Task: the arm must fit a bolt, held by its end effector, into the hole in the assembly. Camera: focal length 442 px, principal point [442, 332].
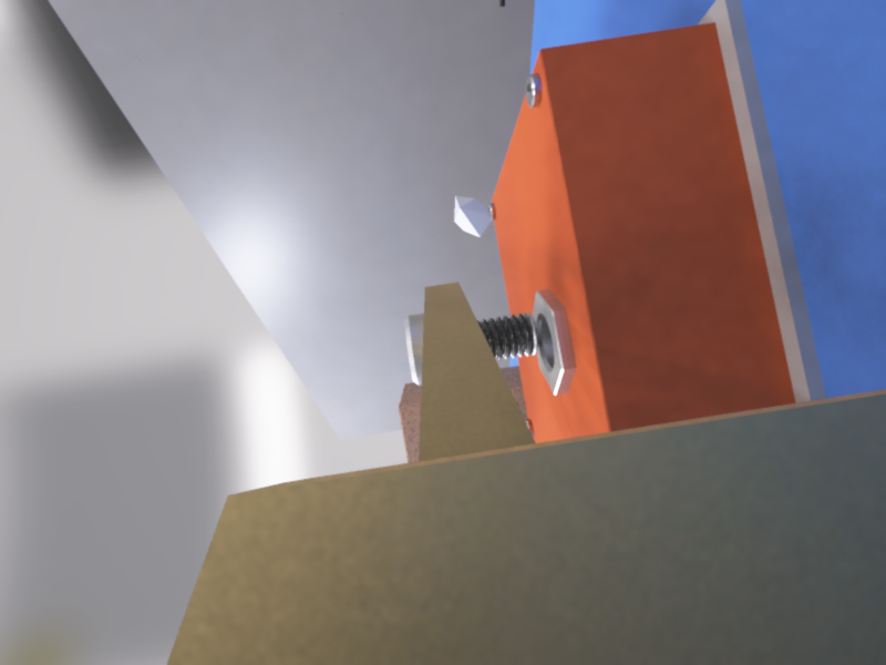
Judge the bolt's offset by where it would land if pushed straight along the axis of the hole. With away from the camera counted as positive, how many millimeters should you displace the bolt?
-4 mm
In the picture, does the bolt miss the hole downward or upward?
It misses upward in the picture.
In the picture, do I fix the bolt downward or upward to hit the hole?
Fix it downward in the picture.
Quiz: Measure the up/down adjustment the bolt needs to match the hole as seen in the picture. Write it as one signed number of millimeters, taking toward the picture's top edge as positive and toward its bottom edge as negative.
-3 mm
